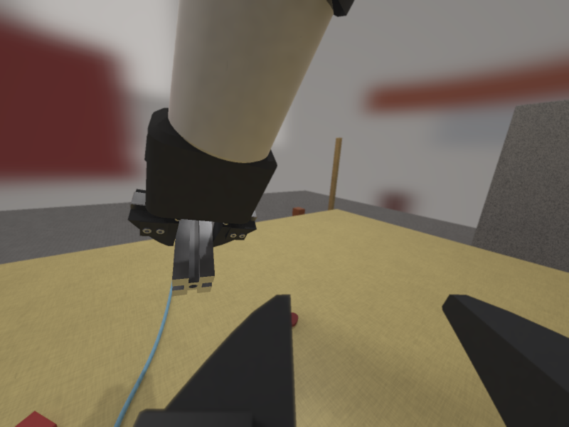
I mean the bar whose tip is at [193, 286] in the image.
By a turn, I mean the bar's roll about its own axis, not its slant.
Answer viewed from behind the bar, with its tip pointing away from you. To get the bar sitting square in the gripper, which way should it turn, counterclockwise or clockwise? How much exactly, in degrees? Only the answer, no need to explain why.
Counterclockwise, 5°

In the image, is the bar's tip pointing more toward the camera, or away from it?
Toward

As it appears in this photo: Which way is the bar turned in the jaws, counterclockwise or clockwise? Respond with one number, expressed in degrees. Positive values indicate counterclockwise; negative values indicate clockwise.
+5

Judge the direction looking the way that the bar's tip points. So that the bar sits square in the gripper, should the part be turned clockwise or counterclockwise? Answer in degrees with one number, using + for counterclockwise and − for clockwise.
+5
